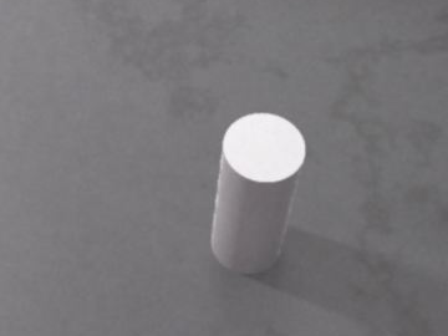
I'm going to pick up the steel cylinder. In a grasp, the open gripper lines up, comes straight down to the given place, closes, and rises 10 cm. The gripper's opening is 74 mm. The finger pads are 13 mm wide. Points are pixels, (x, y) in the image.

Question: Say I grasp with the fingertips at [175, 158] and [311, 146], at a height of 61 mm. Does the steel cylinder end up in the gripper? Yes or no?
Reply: No
